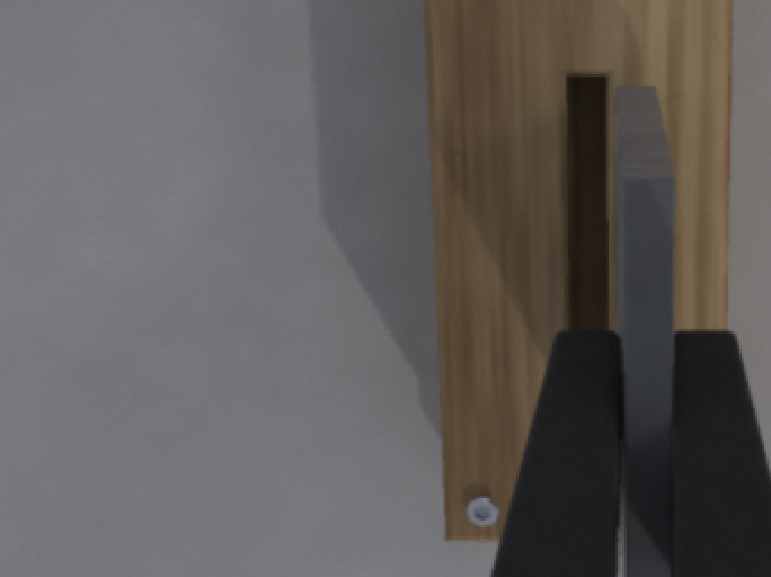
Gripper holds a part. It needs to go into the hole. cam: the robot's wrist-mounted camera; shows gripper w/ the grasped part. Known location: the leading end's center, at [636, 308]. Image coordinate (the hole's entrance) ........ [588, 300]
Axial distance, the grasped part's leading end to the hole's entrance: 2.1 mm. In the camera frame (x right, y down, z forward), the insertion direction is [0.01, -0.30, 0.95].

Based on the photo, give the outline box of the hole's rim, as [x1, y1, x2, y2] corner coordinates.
[565, 76, 609, 506]
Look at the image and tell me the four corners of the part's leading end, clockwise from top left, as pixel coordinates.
[616, 85], [655, 84], [654, 512], [618, 512]
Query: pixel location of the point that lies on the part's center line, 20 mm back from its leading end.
[641, 364]
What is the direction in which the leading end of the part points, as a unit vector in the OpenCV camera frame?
[-0.03, -0.31, 0.95]
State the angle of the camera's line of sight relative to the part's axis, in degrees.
19 degrees
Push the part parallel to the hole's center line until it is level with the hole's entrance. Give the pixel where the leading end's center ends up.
[636, 303]
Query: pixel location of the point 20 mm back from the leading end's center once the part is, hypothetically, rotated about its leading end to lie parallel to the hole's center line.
[634, 361]
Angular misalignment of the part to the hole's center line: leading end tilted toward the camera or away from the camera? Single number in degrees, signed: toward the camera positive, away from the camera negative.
1
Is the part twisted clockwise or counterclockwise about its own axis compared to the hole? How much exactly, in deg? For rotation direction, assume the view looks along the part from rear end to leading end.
0 degrees
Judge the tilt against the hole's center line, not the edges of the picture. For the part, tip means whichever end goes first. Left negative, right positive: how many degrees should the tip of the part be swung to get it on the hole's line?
2°
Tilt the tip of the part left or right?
Right
